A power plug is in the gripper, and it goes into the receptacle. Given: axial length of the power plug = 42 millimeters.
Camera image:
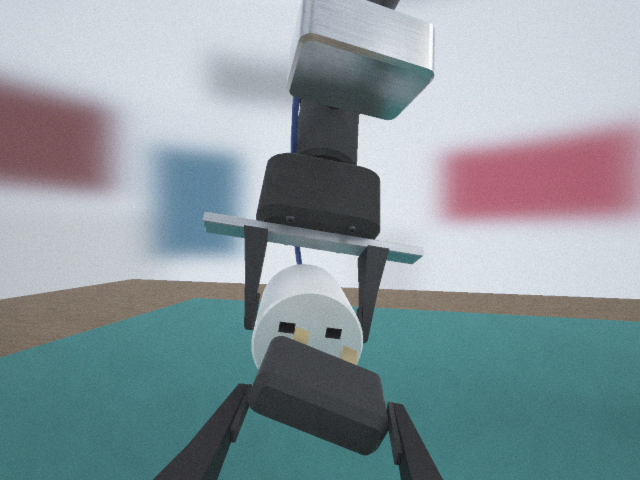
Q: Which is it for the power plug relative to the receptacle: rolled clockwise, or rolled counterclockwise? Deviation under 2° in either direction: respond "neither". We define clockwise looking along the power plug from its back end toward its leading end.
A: clockwise
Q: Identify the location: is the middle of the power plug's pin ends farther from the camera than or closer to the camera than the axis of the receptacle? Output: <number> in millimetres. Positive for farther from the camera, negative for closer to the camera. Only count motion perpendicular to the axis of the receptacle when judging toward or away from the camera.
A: 2.1
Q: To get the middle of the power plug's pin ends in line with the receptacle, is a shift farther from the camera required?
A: no
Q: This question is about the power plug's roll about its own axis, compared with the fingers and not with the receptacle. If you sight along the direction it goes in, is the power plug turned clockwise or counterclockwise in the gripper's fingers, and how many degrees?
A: Clockwise, 17 degrees
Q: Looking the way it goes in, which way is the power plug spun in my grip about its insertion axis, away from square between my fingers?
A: Clockwise
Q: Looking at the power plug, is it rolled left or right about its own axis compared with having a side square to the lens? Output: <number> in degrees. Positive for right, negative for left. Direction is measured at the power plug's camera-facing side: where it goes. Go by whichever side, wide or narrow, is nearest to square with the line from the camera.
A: 17
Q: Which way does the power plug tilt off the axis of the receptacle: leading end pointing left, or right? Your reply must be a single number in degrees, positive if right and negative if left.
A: 11
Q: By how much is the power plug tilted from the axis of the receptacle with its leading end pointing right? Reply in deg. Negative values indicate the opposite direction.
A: 11
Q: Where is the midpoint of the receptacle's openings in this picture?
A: (310, 330)
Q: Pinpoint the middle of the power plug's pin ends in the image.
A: (325, 341)
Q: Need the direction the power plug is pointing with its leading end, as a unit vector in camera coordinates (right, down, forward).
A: [0.07, -0.24, 0.97]
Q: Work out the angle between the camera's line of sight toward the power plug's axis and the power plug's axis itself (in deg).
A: 33°
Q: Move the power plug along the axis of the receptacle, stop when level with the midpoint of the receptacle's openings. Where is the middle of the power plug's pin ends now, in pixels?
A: (322, 332)
